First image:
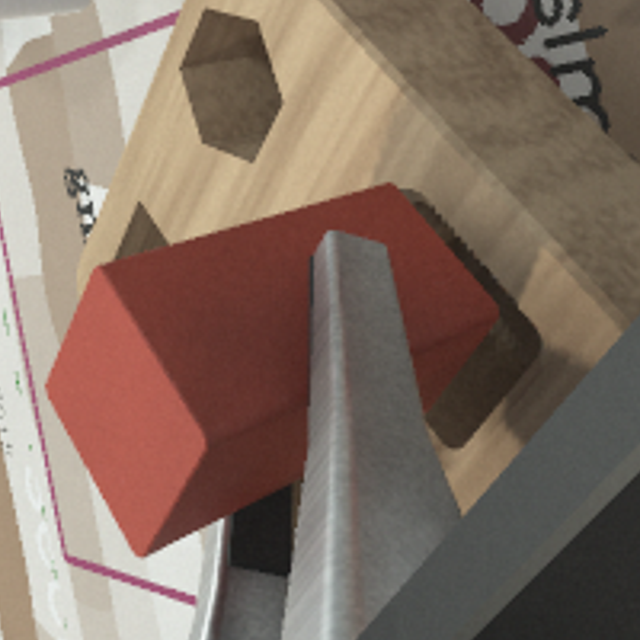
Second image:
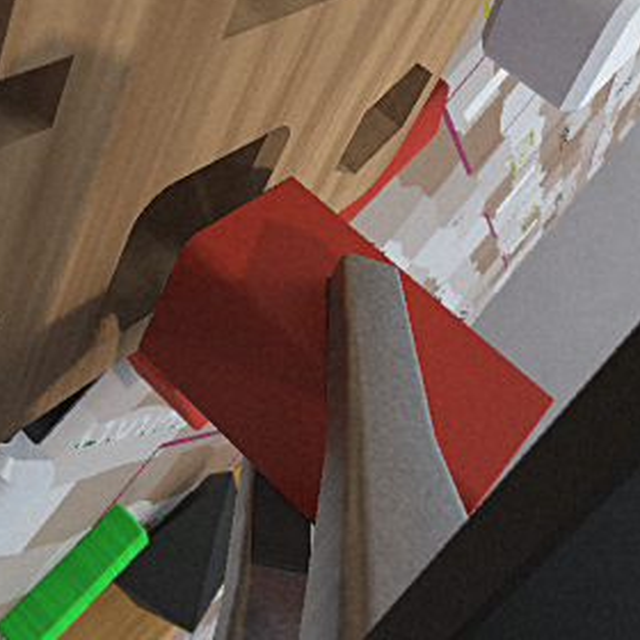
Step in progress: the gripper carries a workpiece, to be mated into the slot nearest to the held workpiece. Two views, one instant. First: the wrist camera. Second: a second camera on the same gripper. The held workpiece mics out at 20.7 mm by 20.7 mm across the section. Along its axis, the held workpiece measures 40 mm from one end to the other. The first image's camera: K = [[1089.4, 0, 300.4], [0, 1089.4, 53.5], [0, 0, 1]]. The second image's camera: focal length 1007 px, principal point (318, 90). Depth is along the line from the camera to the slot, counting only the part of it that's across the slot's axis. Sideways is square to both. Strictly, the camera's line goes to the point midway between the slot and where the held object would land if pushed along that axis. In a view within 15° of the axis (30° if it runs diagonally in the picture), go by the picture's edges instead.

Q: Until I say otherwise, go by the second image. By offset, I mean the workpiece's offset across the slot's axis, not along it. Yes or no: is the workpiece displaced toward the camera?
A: No
